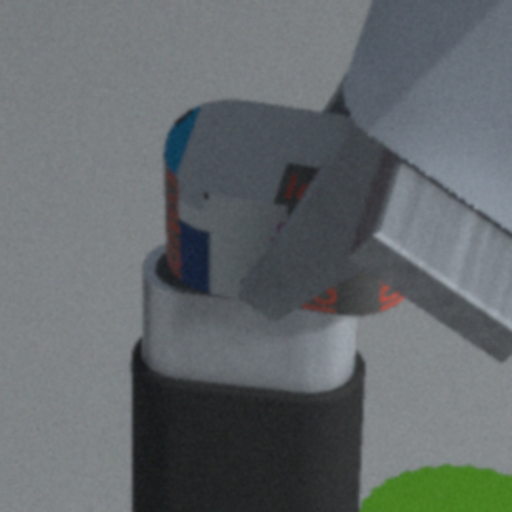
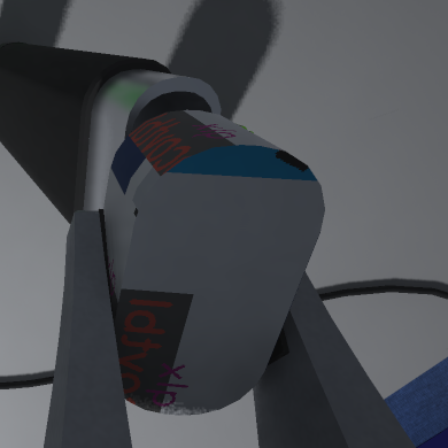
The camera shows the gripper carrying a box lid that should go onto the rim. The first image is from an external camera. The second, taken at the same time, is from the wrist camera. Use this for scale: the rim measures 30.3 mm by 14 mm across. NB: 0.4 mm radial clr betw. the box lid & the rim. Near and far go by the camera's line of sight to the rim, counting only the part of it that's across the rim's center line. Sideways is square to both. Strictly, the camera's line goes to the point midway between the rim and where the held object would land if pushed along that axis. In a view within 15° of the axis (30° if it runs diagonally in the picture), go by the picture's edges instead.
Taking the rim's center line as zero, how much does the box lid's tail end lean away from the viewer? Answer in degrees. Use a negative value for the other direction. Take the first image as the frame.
-13
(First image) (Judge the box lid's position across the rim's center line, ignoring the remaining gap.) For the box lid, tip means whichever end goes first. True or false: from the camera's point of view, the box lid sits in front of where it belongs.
True
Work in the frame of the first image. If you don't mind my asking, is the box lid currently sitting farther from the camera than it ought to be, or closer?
closer
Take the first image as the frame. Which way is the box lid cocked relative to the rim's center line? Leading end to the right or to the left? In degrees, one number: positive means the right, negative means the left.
1
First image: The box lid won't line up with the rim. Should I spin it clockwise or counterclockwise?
Spin it 3° counterclockwise.
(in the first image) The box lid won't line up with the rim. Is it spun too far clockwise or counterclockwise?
It's spun 3° too far clockwise.
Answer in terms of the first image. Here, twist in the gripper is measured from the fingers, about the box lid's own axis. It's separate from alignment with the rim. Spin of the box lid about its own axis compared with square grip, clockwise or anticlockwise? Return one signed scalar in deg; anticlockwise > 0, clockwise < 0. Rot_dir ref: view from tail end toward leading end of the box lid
0
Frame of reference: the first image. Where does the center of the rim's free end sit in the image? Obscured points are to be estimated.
[249, 272]
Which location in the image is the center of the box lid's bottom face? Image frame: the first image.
[292, 258]
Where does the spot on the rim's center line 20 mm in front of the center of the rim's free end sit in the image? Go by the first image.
[251, 148]
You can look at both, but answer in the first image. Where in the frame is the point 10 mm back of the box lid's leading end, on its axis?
[293, 207]
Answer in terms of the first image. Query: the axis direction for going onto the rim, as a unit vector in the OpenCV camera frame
[0.02, 0.80, 0.59]
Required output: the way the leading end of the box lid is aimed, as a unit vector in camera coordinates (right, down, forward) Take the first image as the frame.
[0.05, 0.65, 0.76]
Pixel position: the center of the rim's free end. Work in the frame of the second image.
[163, 185]
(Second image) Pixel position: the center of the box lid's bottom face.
[164, 232]
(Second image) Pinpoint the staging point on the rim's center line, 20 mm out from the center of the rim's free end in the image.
[246, 235]
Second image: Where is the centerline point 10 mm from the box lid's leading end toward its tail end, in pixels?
[182, 262]
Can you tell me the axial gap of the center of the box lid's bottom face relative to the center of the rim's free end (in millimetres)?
3
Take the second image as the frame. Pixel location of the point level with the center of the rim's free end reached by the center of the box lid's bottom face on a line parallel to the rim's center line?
[153, 224]
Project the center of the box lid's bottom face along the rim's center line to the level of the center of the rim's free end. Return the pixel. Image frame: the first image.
[291, 280]
